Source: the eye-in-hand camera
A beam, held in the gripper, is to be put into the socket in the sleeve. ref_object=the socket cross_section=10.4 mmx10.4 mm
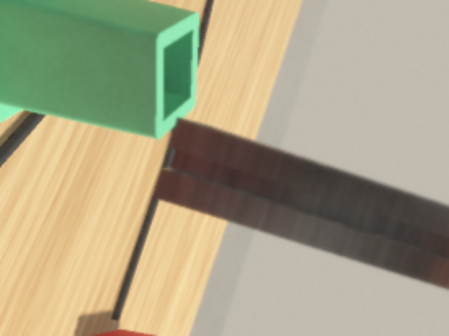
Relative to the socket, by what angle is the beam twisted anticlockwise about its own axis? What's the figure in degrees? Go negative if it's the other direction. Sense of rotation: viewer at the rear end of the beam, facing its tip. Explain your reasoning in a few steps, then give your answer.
Across its tip, its midline runs from (166, 196) to (190, 119)
Matched to the socket, that would run from (173, 192) to (183, 122)
So it's rolled about 25° clockwise
Answer: -25

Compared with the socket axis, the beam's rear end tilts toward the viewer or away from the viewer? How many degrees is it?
away, 1°

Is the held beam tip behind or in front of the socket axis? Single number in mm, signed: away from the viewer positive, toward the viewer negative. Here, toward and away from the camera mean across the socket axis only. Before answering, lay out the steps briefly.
Tip at (178, 158), socket at (178, 74)
Gap along the axis ≈ 6.1 mm
Pushed straight in, it lands at (127, 147)
Its miss has a component of 36.7 px toward the viewer
Scale that way ≈ 2.95 px/mm
Offset = 36.7 / 2.95 = 12.4 mm
Answer: -12.4

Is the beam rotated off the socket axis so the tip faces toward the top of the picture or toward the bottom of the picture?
up
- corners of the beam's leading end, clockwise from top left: (177, 116), (201, 122), (179, 194), (152, 197)
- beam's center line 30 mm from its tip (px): (409, 232)
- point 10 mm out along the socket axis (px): (250, 91)
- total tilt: 6°
